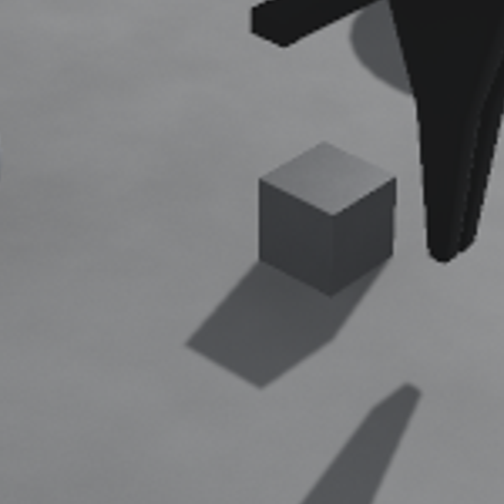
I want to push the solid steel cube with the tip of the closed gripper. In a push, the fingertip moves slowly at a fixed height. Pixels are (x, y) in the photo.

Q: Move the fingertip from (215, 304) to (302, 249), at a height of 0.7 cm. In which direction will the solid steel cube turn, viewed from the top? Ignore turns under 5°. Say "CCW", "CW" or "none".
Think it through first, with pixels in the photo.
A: In the photo, it goes mostly right.
The center of mass is at (327, 217). Projected to the push's height, it's at (326, 234).
The push's line passes through the center of mass.
Pushing right, through the center of mass, slides it with almost no turn.
Answer: none
